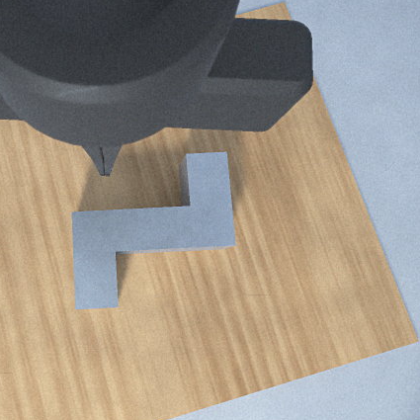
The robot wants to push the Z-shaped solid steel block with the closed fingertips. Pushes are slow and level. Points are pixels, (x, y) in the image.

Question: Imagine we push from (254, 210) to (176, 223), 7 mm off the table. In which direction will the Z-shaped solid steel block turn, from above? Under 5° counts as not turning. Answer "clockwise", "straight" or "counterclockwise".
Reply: straight
